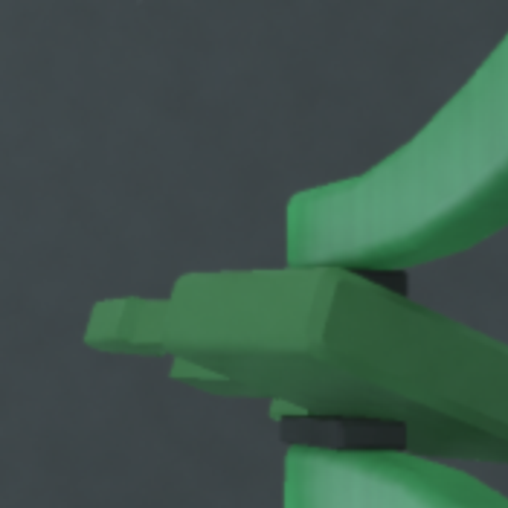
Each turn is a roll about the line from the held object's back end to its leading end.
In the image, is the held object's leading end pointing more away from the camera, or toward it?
Away
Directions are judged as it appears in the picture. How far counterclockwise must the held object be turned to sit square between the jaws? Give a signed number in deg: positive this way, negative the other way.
18.3
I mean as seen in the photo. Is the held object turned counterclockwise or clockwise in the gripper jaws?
Clockwise
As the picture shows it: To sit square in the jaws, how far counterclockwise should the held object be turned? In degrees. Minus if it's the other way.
18.3
